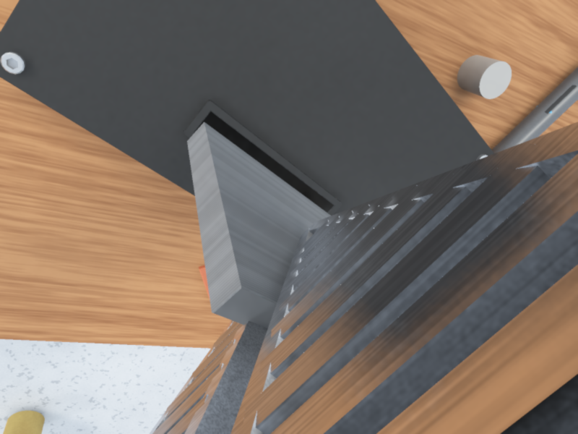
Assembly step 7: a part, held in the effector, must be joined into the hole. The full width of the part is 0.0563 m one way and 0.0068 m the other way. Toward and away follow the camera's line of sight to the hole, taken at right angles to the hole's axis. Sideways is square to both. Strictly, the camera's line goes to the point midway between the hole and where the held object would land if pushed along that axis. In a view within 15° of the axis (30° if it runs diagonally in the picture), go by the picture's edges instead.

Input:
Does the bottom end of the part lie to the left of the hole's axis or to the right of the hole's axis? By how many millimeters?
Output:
left, 1.9 mm
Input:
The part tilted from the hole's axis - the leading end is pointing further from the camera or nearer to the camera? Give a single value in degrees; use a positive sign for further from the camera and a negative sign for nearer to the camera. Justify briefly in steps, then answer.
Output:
If it were straight, the part would be seen about 30° from end-on
It's seen about 37° from end-on
Its tail end leans 37 - 30 = 7° further from the camera, so its leading end points nearer to the camera
=> -7
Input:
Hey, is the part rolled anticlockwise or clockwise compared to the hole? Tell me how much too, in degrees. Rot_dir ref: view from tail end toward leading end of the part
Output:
clockwise, 1 degree
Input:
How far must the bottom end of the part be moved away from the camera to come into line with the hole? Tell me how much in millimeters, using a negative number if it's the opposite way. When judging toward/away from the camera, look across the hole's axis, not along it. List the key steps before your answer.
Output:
Leading end at [272, 186], hole at [271, 172]
Gap along the axis ≈ 18.2 mm
Pushed straight in, it lands at [259, 162]
Its miss has a component of 15.5 px nearer to the camera
Scale that way ≈ 2.68 px/mm
Offset = 15.5 / 2.68 = 5.8 mm
=> 5.8
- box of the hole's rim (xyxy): [194, 111, 334, 221]
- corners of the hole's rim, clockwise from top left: [210, 111], [334, 205], [320, 221], [194, 132]
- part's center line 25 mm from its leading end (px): [295, 242]
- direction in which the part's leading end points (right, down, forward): [-0.26, -0.62, 0.74]
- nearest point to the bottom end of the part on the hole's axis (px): [286, 197]
